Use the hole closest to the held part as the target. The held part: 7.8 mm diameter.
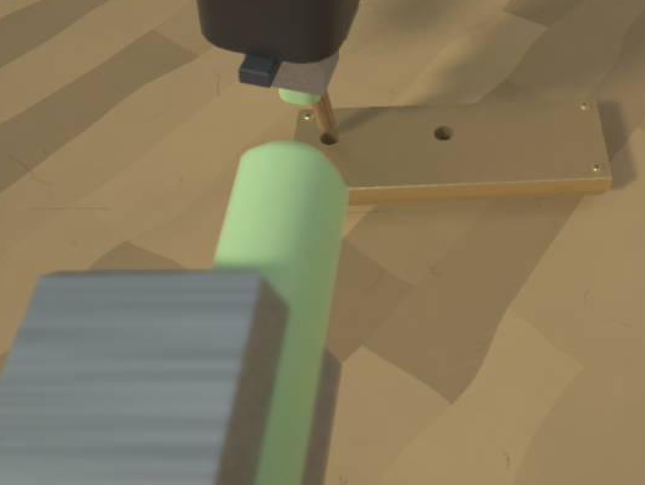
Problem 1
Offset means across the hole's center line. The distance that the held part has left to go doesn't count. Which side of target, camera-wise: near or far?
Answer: Far.

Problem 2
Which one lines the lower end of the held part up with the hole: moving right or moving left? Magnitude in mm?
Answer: Left, 0.3 mm
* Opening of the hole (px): (330, 137)
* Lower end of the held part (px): (329, 130)
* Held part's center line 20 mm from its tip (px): (320, 100)
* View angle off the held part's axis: 39 deg
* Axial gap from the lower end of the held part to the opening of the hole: 2.5 mm
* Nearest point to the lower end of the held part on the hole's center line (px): (329, 133)
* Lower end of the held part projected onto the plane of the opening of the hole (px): (330, 134)
